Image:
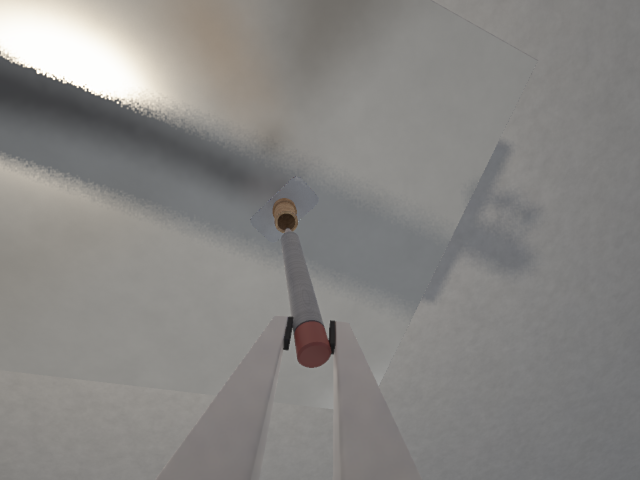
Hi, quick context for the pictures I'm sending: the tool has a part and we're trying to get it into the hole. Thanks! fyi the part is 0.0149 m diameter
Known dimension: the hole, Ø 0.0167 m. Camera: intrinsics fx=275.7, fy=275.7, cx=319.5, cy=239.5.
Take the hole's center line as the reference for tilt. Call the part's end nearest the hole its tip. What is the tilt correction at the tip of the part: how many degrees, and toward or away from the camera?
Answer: 6.1° away from the camera

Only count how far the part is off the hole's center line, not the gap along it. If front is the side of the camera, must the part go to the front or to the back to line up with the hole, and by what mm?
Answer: To the front, 1.6 mm.
